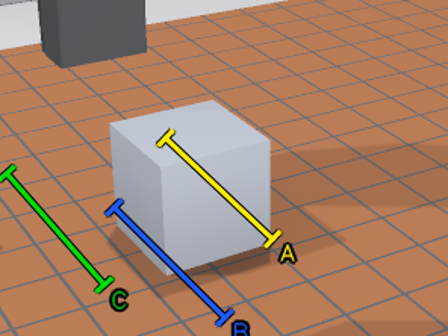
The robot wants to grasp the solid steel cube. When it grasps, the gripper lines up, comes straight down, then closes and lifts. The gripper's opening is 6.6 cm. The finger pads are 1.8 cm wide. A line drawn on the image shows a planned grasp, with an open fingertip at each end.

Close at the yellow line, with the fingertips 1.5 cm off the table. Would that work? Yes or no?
Yes
